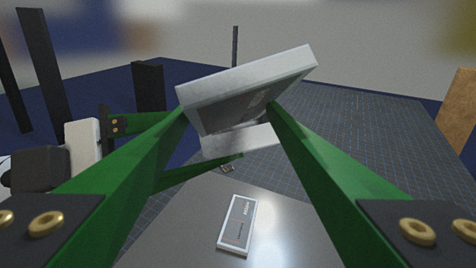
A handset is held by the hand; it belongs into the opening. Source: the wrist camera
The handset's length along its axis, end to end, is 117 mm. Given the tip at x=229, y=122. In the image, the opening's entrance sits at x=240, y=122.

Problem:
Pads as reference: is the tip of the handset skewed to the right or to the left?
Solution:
Left

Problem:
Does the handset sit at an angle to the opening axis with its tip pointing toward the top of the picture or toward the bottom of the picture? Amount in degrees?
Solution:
Up, 1.1°

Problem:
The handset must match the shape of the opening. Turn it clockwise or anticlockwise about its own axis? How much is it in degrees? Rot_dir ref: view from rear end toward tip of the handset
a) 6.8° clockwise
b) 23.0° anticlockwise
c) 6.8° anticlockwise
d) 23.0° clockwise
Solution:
a

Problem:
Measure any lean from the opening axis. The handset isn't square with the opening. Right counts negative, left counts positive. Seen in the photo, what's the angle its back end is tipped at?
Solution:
-3.0°

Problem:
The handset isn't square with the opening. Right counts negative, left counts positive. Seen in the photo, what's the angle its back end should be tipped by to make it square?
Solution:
3.0°

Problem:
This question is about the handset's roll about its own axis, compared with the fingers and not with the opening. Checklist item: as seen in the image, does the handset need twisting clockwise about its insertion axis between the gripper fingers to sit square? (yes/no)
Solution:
Yes

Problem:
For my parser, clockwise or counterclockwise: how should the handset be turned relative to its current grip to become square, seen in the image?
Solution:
clockwise

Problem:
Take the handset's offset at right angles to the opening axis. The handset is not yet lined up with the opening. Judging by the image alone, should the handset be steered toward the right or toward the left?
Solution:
Toward the right

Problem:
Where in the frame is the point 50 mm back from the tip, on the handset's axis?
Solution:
x=234, y=110

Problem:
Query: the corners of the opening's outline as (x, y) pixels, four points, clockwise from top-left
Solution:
x=209, y=123, x=268, y=110, x=272, y=121, x=212, y=135

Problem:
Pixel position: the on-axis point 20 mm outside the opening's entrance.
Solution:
x=242, y=118

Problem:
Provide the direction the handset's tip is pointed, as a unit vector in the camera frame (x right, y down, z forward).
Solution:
[-0.05, 0.23, 0.97]

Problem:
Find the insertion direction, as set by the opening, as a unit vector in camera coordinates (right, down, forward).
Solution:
[0.01, 0.25, 0.97]

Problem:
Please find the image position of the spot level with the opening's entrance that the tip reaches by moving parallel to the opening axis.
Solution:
x=229, y=123

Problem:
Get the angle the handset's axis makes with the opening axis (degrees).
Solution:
3.2°
